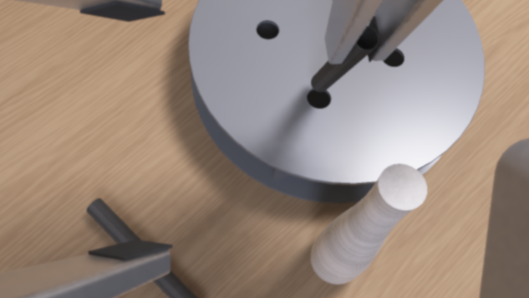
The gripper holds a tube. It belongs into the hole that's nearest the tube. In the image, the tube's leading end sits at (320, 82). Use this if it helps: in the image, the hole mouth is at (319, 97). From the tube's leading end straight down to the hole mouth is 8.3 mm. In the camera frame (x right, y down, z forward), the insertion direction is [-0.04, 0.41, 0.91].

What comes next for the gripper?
Swing the tube's tail end 8.2° left and 15.9° to the far side, pivoting on its bottom. Shift the tube 2 mm right and 4 mm to the near side. Then push it straight in.
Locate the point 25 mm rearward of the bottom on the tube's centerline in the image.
(332, 71)
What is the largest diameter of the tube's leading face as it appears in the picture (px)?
19
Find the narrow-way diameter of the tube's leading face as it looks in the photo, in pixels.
18
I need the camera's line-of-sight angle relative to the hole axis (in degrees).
29.8
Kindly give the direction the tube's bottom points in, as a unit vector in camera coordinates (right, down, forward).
[-0.08, 0.11, 0.99]
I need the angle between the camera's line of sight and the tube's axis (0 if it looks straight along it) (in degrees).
17.4
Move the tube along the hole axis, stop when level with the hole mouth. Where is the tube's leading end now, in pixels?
(317, 90)
